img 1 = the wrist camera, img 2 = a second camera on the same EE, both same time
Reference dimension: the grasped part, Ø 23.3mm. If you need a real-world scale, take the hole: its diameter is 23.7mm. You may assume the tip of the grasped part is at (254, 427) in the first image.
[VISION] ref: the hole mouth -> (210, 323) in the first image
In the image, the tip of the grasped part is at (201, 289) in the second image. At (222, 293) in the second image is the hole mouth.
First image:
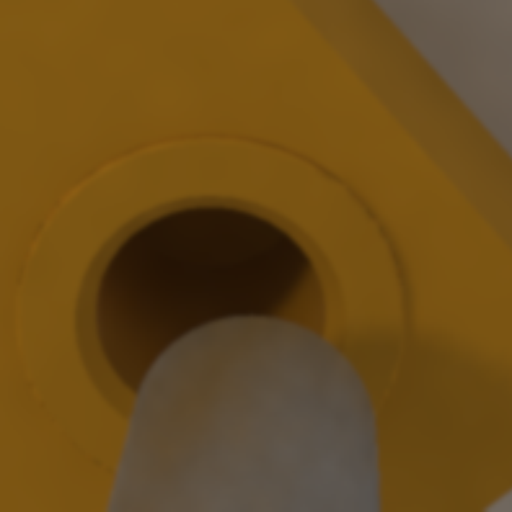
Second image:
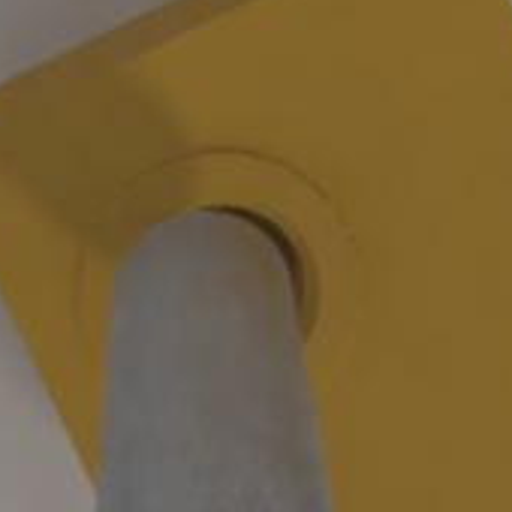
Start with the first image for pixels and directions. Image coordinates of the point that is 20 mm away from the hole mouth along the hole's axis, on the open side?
(210, 416)

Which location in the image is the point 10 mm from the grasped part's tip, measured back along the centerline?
(250, 466)

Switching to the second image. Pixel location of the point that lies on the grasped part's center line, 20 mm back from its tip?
(205, 368)

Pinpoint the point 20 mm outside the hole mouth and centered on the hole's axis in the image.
(224, 346)

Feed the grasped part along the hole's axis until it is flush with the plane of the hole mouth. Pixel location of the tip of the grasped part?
(200, 256)

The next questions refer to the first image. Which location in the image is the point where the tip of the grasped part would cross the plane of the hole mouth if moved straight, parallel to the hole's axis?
(251, 362)

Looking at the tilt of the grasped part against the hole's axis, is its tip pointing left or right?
Right

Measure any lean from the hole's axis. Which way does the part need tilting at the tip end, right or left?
Left

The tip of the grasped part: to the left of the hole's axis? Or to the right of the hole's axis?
Right

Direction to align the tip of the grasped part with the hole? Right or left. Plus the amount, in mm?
4.1 mm left

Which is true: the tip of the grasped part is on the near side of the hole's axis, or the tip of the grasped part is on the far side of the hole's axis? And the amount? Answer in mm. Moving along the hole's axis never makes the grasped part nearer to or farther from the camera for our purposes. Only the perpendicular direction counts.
4.4 mm to the far side

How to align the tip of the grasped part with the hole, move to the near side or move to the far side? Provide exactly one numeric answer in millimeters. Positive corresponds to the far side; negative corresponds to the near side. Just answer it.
-4.4

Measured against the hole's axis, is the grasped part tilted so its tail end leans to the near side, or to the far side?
Near side

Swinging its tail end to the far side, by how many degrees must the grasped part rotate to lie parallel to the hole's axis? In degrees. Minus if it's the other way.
7

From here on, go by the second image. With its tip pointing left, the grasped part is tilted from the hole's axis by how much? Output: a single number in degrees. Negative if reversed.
1
